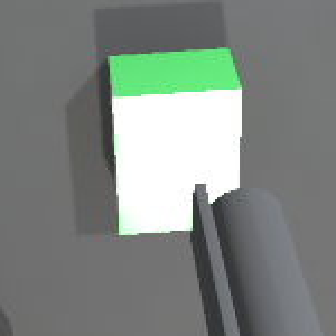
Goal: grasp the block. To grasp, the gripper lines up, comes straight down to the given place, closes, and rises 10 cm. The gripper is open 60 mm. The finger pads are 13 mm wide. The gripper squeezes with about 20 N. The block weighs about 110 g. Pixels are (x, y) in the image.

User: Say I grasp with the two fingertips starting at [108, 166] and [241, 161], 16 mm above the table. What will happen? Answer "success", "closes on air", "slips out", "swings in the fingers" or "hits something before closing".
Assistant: success
